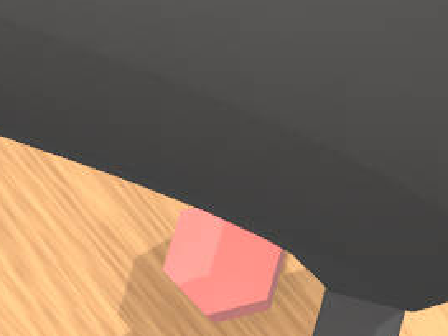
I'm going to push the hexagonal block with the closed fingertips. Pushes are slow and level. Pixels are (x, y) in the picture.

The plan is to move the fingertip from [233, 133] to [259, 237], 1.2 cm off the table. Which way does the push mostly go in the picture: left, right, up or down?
down

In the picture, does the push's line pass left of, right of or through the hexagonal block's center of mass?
Right of it

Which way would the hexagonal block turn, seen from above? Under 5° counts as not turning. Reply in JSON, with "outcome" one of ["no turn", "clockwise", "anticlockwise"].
{"outcome": "clockwise"}
